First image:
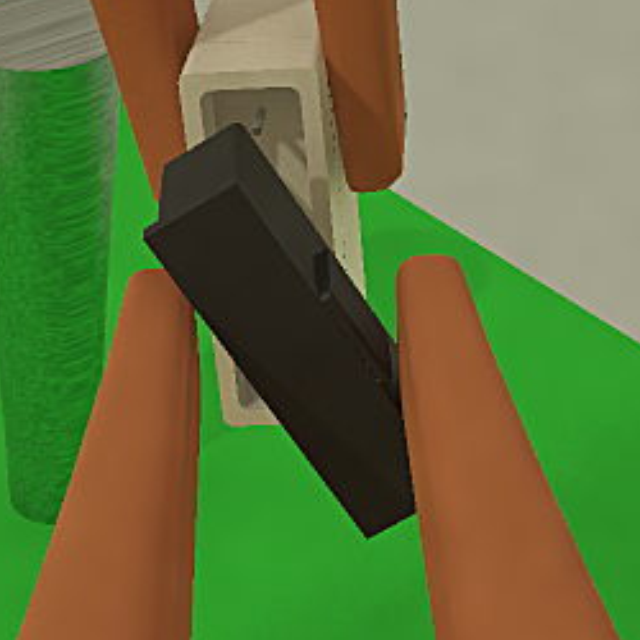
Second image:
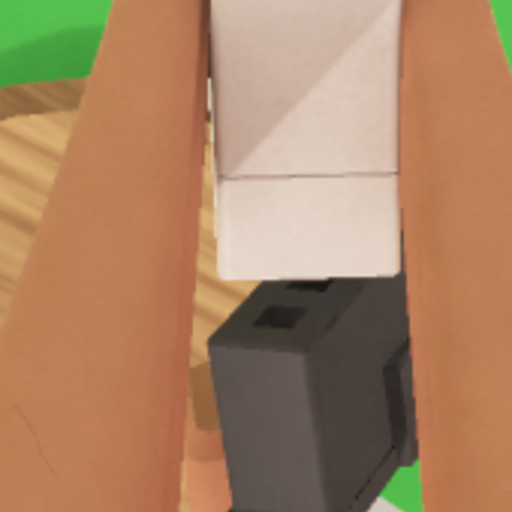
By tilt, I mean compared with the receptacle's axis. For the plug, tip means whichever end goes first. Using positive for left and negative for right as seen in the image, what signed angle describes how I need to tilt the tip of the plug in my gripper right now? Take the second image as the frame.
-7°
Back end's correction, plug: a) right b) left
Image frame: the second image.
b
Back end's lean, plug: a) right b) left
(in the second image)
a
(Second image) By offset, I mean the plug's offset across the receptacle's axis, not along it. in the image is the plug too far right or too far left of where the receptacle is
too far right
